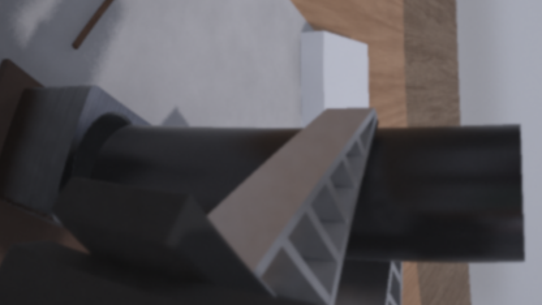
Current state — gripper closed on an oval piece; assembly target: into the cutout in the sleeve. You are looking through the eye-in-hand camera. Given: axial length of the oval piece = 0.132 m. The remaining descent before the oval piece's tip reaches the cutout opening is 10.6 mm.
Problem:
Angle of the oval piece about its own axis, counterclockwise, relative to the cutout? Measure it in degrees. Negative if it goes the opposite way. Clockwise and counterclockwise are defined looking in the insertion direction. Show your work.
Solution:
Across its tip, its midline runs from [98, 216] to [149, 134]
Matched to the cutout, that would run from [112, 226] to [138, 122]
So it's rolled about 22° clockwise
Answer: -22
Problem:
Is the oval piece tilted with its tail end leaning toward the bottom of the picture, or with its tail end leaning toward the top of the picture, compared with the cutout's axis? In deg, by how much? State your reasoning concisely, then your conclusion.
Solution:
Tip at [124, 173]
50 mm back along its center line: [234, 184]
If it were straight, that would be at [228, 185]
The difference has a component of 2.1 px toward the top of the picture
At about 3.49 px/mm, that's 2.1 / 3.49 = 0.6 mm
Its tail end leans asin(0.6 / 50) = 1° that way, so its tip points toward the bottom of the picture
Answer: 1° up
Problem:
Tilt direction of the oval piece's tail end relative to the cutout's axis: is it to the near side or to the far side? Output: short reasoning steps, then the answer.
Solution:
Tip at [124, 173]
50 mm back along its center line: [234, 184]
If it were straight, that would be at [228, 185]
The difference has a component of 6.5 px to the far side
At about 2.11 px/mm, that's 6.5 / 2.11 = 3.1 mm
Its tail end leans asin(3.1 / 50) = 4° that way, so its tip points to the near side
Answer: far side
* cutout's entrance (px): [107, 169]
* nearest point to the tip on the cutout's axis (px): [124, 172]
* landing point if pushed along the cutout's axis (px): [107, 170]
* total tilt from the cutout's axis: 4°
